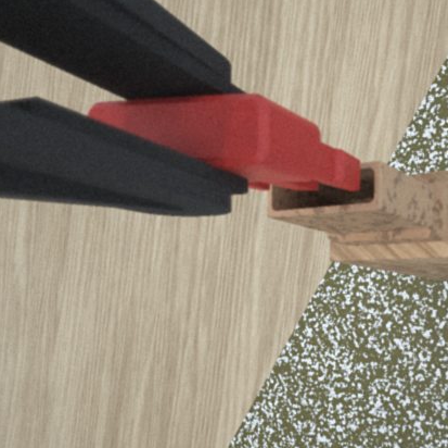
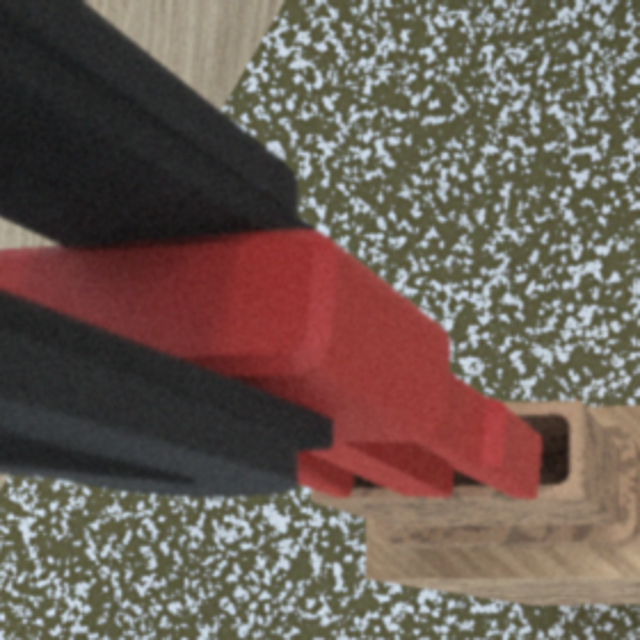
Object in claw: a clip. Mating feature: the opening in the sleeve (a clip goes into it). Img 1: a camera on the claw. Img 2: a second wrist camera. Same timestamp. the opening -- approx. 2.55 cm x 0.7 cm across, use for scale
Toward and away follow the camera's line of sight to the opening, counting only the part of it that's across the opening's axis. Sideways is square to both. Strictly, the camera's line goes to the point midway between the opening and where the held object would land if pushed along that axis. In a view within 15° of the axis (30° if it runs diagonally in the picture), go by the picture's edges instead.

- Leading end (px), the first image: (308, 175)
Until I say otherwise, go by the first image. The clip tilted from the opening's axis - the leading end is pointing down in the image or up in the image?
Up
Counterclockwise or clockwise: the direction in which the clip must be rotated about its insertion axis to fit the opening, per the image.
counterclockwise
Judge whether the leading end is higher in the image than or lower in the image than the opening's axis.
Higher
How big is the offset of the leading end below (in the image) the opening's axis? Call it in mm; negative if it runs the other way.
-1.9
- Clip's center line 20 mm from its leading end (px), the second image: (325, 409)
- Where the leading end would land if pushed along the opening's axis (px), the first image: (320, 180)
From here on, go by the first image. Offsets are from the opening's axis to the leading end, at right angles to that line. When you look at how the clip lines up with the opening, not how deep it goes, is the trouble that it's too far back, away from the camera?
Yes
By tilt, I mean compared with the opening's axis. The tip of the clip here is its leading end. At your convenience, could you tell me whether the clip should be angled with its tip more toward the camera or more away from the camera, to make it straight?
Toward
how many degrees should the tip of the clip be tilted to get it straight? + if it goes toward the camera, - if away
+12°
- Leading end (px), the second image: (433, 467)
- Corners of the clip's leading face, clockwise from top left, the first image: (259, 161), (360, 159), (359, 190), (259, 190)
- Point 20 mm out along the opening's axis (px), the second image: (381, 416)
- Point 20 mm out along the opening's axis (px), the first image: (258, 168)
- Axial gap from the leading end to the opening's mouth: 4.4 mm
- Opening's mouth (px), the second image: (444, 451)
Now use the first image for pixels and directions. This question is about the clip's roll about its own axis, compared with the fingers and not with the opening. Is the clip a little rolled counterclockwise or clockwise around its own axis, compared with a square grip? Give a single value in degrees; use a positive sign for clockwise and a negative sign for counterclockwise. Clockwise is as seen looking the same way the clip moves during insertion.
+3
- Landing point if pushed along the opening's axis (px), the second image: (445, 473)
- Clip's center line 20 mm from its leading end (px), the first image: (259, 159)
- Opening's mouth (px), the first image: (320, 190)
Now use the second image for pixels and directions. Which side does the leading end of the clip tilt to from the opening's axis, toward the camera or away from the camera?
Toward
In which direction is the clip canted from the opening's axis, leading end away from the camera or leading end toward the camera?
Toward
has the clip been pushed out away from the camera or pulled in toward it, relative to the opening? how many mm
pulled in toward the camera, 1.1 mm
